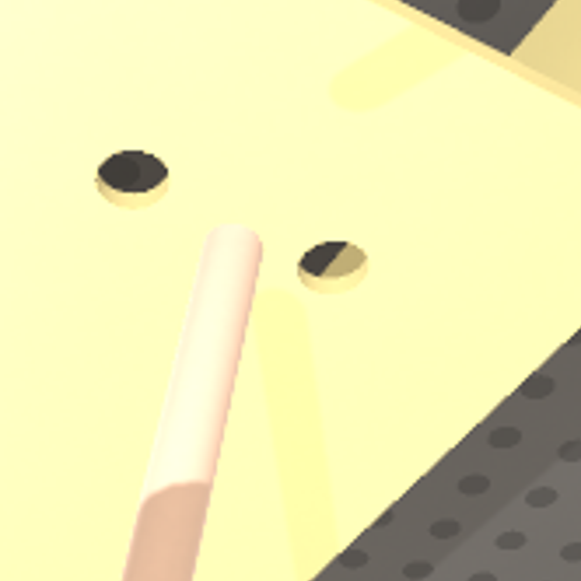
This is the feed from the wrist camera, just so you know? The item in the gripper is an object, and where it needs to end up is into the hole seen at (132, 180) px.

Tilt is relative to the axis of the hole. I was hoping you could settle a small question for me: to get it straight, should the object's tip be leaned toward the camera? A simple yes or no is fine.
Yes

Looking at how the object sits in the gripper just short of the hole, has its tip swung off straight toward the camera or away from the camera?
Its tip has swung 4° away from the camera.

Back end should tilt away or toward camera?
away

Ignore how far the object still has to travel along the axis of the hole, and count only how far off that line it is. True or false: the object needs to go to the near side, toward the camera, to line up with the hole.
False

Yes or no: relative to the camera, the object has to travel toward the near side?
No

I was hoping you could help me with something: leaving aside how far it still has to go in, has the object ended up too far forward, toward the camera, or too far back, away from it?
forward

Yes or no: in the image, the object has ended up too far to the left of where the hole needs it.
No

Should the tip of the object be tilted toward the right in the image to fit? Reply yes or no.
no

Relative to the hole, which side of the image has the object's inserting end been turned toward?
Right

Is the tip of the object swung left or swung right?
It's swung right.
